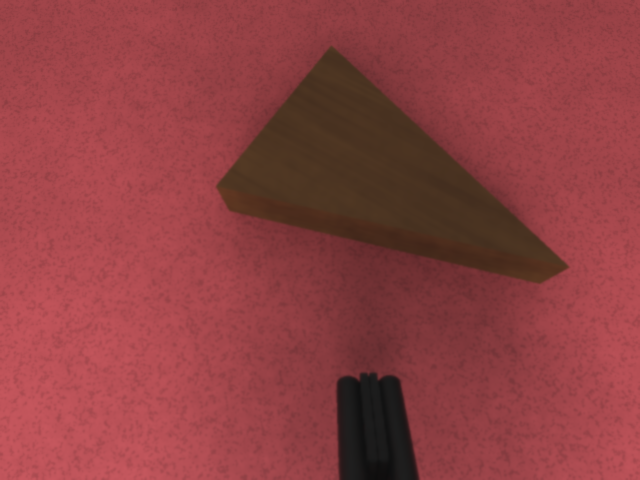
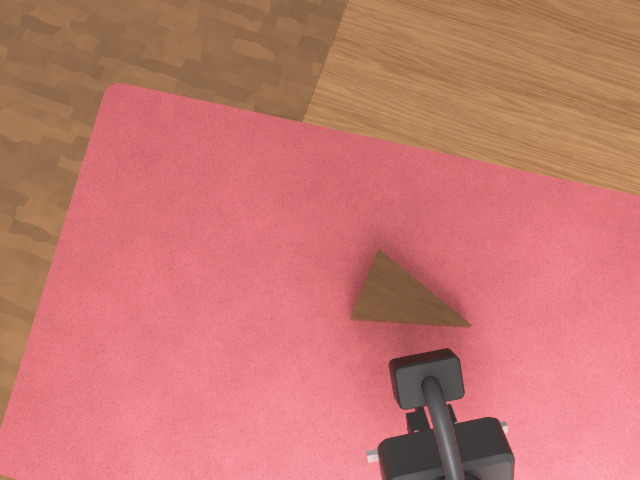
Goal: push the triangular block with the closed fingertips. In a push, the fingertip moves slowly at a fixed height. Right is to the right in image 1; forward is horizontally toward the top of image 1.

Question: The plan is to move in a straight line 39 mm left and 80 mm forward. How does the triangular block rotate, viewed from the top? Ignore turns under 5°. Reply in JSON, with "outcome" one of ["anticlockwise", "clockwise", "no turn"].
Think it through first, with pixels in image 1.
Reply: The push goes from [367, 392] to [250, 154].
In image 1, it goes mostly up.
The center of mass is at [362, 171].
The push's line passes left of the center of mass.
Pushing up, left of the center of mass, turns it clockwise.
Answer: {"outcome": "clockwise"}

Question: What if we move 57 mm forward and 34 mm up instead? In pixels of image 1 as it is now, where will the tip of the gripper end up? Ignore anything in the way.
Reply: [368, 156]

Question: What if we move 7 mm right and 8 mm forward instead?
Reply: [390, 363]

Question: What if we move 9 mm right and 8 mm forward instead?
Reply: [396, 363]

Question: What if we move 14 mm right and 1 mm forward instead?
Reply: [417, 389]

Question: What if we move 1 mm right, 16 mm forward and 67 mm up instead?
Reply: [402, 275]
